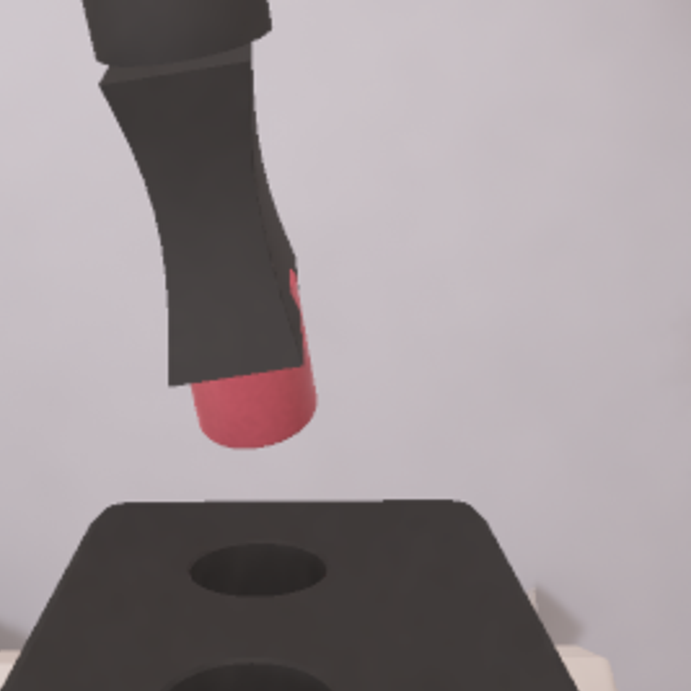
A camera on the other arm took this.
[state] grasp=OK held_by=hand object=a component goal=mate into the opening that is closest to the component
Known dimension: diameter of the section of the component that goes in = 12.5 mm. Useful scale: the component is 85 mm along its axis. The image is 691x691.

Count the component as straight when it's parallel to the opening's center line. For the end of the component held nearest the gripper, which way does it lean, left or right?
left
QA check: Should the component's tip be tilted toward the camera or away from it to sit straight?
The tip should be tilted 19° toward the camera.
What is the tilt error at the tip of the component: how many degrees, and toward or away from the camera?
19° away from the camera
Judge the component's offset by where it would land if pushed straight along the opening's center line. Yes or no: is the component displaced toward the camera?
No
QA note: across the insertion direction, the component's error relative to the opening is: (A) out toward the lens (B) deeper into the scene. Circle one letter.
B
